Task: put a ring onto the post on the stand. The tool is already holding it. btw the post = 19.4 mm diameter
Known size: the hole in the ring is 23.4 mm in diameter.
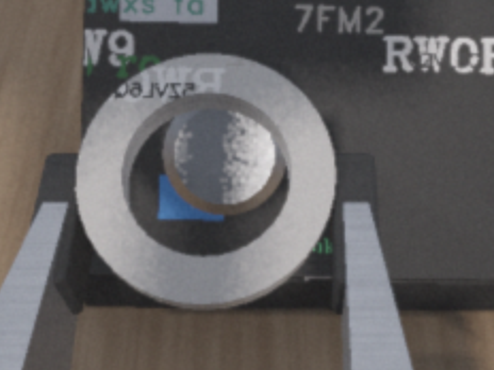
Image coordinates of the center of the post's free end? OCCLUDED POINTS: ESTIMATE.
(224, 154)
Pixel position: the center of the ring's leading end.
(209, 183)
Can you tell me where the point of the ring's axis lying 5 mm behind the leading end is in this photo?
(207, 174)
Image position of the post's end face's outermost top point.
(224, 104)
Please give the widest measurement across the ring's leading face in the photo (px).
246 px
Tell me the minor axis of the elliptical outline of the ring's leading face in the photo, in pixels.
235 px
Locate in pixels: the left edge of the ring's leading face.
(86, 183)
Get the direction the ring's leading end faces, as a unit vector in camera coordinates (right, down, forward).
[-0.07, 0.38, 0.92]
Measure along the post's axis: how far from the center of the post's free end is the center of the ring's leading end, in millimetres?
Can't tell exactly when looking along the axis: probably 0 to 11 mm. A side view would settle it.
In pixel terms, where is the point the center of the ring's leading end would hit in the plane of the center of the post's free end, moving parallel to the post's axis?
(213, 178)
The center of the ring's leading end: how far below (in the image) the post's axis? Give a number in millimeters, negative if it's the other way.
3.7
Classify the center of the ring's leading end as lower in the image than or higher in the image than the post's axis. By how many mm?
lower, 3.7 mm
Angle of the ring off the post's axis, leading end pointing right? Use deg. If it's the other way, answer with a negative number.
-2
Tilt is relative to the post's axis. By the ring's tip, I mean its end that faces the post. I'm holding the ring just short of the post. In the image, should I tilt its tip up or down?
Up
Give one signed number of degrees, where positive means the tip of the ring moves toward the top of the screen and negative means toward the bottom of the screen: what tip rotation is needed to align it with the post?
22
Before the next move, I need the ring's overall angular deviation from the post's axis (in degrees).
22°
